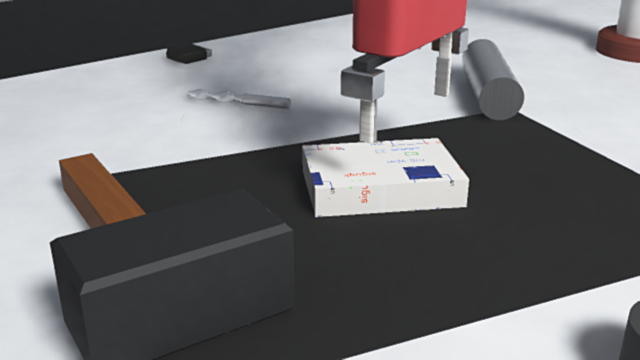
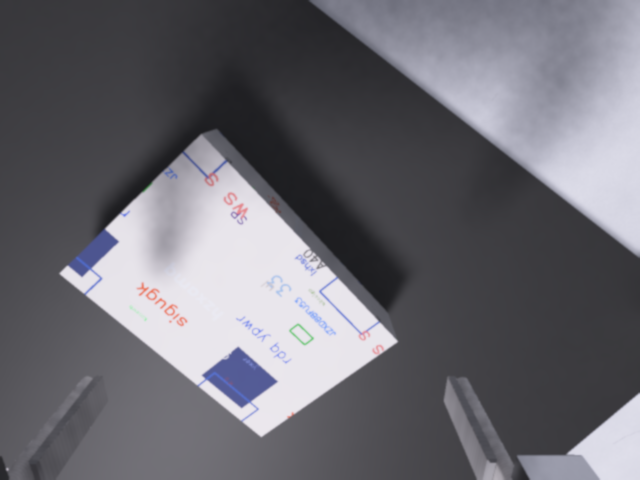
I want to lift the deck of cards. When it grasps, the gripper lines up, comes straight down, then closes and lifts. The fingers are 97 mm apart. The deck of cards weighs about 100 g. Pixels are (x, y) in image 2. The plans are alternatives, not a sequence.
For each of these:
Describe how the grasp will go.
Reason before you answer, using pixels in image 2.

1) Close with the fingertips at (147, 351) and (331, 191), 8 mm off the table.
Way in: clear.
The fingers overlap it by 12 mm from their tips.
Width at the pads: 67 mm
Once gripped, the pads press on it head-on.
Weight: about 100 g
Center of mass: (240, 295), 7 mm horizontally from the middle of where it's gripped
The pads can hold that.
Answer: It's held firmly, and lifts cleanly.

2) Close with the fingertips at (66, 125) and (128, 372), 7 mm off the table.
Way in: clear.
The fingers overlap it by 12 mm from their tips.
They meet a corner or a slope.
That's too steep for friction to hold.
Answer: It slips out as the fingers close.

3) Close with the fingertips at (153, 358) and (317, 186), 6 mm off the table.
Way in: clear.
The fingers overlap it by 13 mm from their tips.
Width at the pads: 69 mm
Once gripped, the pads press on it about 5° from head-on.
Weight: about 100 g
Center of mass: (240, 295), 7 mm horizontally from the middle of where it's gripped
The pads can hold that.
Answer: It's held firmly, and lifts cleanly.

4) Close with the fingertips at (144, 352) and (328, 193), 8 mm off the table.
Way in: clear.
The fingers overlap it by 11 mm from their tips.
Width at the pads: 67 mm
Once gripped, the pads press on it head-on.
Weight: about 100 g
Center of mass: (240, 295), 7 mm horizontally from the middle of where it's gripped
The pads can hold that.
Answer: It's held firmly, and lifts cleanly.

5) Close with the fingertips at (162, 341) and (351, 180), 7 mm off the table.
Way in: clear.
The fingers overlap it by 12 mm from their tips.
Width at the pads: 67 mm
Once gripped, the pads press on it head-on.
Weight: about 100 g
Center of mass: (240, 295), 6 mm horizontally from the middle of where it's gripped
The pads can hold that.
Answer: It's held firmly, and lifts cleanly.

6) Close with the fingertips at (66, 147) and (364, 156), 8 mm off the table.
Way in: clear.
The fingers overlap it by 12 mm from their tips.
They meet a corner or a slope.
That's too steep for friction to hold.
Answer: It slips out as the fingers close.
